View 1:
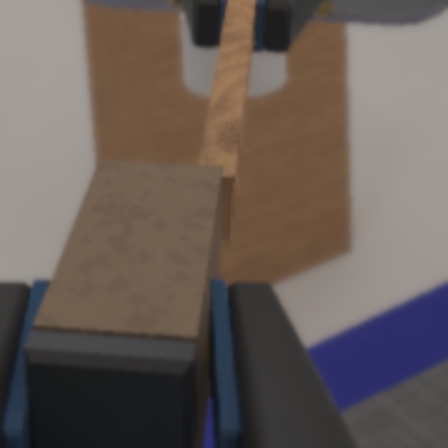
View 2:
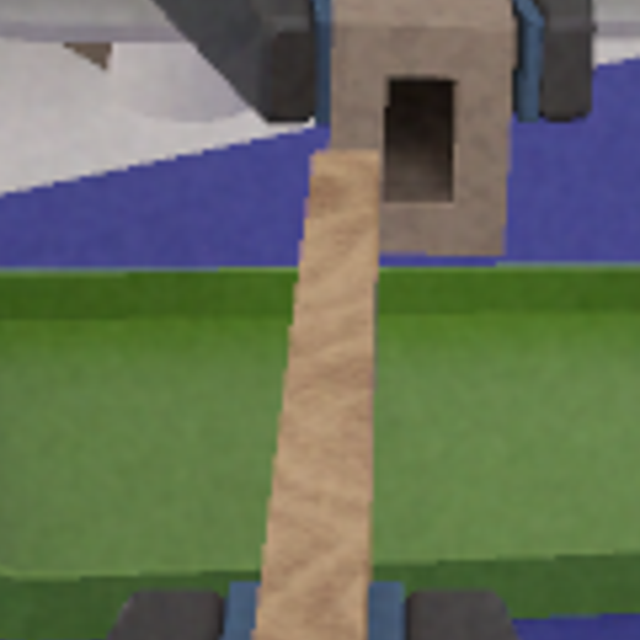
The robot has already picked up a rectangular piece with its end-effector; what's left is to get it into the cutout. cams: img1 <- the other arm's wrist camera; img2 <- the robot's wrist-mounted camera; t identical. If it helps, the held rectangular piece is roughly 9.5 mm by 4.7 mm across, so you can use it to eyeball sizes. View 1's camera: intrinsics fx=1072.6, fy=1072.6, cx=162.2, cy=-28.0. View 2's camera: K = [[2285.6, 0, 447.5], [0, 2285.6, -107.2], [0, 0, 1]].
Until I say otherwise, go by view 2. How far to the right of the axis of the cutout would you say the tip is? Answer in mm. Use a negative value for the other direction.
-5
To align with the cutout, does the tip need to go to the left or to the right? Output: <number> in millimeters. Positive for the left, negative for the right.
-5
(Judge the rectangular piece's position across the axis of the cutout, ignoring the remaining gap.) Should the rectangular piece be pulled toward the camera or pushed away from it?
pulled
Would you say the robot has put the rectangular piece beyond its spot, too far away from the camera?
Yes
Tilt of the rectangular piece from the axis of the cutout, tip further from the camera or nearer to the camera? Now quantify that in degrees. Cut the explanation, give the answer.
Further, 4°
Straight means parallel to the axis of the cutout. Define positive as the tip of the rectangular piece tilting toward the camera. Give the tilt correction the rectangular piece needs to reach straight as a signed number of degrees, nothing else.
4
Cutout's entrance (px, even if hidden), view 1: (160, 237)
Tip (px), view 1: (214, 208)
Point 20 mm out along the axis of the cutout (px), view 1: (178, 159)
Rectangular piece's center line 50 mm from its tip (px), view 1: (237, 44)
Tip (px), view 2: (345, 214)
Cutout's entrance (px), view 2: (419, 141)
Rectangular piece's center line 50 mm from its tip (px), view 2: (324, 522)
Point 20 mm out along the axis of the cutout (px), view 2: (422, 243)
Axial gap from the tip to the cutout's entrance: 11 mm
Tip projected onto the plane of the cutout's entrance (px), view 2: (348, 161)
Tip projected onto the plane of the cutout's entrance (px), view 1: (207, 254)
